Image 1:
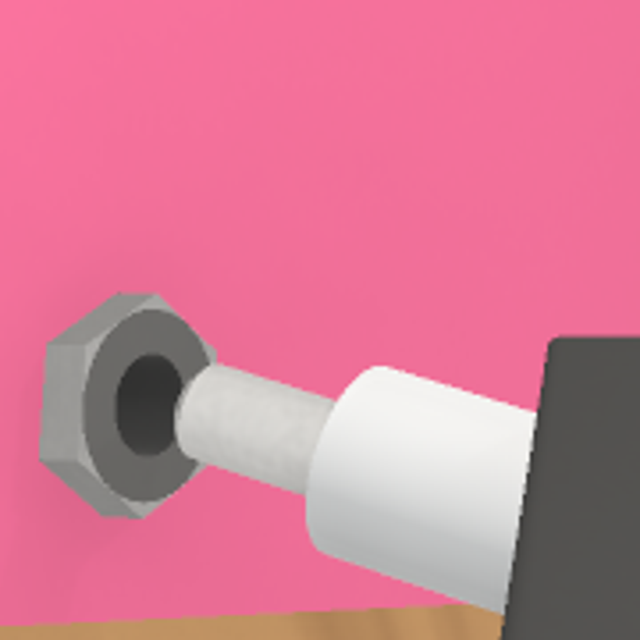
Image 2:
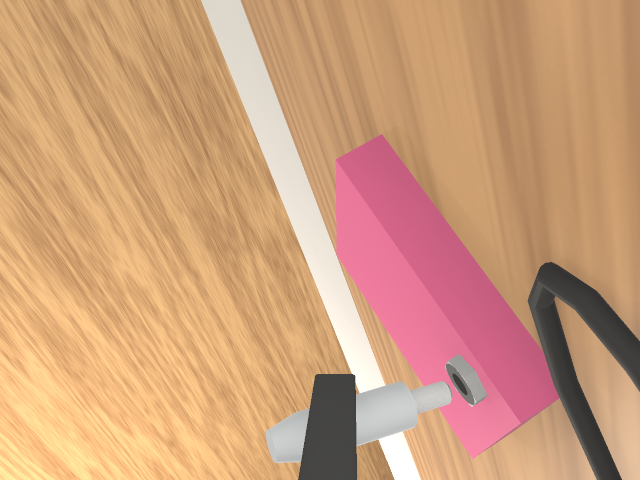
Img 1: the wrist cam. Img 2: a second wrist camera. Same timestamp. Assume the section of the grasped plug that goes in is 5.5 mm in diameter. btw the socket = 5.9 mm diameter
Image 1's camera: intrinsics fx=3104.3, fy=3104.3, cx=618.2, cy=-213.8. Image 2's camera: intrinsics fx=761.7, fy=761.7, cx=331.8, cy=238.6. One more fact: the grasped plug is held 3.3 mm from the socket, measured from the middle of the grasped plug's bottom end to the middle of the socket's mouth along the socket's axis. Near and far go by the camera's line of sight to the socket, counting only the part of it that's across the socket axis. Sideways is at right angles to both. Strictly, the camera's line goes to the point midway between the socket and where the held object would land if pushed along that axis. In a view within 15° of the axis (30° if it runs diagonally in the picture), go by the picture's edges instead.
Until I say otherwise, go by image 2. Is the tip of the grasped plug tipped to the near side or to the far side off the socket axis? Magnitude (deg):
Far side, 13°
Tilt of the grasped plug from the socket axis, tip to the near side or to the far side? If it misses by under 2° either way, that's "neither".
Far side
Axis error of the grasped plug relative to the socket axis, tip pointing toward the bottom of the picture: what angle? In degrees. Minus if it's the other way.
+14
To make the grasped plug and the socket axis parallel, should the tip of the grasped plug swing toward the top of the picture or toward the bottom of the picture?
Up
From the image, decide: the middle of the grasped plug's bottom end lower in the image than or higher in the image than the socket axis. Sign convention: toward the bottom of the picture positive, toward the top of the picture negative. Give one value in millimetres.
0.0
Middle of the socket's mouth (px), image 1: [149, 405]
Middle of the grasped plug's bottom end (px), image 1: [192, 406]
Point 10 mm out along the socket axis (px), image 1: [281, 409]
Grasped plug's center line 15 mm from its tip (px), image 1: [418, 480]
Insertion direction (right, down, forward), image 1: [-0.82, 0.09, 0.56]
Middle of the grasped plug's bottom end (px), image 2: [448, 391]
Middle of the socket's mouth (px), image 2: [460, 384]
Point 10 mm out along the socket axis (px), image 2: [424, 406]
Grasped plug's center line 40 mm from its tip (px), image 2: [286, 441]
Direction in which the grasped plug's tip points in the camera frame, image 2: [0.92, -0.20, 0.34]
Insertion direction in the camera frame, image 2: [0.85, -0.49, 0.20]
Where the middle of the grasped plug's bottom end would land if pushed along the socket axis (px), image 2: [459, 384]
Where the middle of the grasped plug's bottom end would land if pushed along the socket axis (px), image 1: [150, 405]
